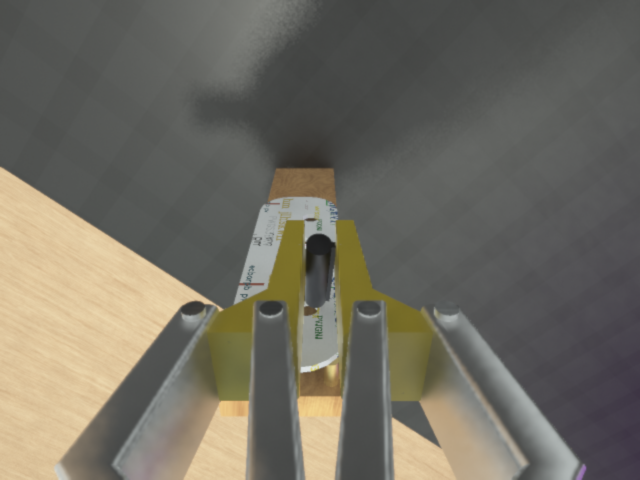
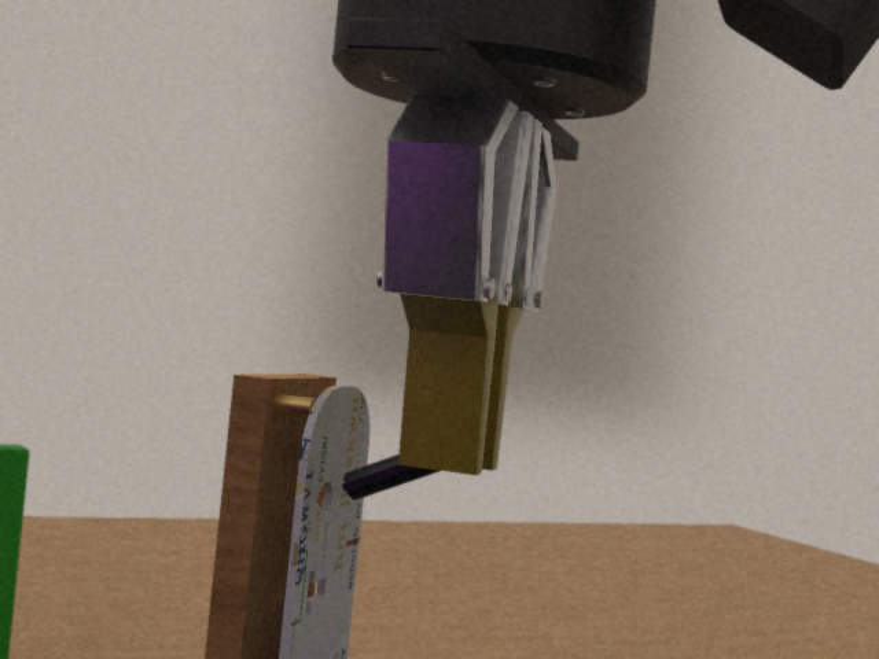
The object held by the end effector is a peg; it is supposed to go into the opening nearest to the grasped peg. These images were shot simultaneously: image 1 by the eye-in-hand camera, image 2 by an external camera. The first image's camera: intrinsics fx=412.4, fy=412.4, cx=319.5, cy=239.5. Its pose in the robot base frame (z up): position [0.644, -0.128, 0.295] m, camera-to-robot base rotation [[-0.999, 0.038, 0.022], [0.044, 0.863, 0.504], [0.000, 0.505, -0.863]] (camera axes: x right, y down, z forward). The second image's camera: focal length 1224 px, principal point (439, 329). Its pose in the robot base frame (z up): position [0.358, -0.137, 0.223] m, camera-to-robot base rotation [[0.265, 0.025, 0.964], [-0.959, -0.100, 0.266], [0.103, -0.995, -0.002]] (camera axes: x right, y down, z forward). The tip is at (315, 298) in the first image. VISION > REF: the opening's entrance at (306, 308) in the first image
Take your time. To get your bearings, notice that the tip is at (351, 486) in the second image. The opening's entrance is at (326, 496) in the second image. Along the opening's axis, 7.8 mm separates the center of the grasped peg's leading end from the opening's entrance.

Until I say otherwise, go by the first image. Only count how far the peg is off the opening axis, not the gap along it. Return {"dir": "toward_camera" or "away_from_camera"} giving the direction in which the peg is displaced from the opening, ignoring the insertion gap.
{"dir": "toward_camera"}

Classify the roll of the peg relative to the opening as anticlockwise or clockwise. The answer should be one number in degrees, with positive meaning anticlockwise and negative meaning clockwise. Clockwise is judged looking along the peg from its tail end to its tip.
0.0

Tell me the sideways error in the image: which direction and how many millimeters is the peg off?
Right, 3.1 mm

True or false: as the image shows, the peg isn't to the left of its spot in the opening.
True

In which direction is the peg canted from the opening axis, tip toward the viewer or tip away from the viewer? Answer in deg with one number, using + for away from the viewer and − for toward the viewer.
25.5
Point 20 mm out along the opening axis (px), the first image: (305, 262)
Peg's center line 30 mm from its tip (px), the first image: (318, 251)
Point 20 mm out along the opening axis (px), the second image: (399, 507)
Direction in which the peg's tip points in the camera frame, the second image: [-0.89, 0.34, 0.32]
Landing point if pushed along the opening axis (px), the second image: (322, 482)
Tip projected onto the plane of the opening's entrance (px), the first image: (315, 315)
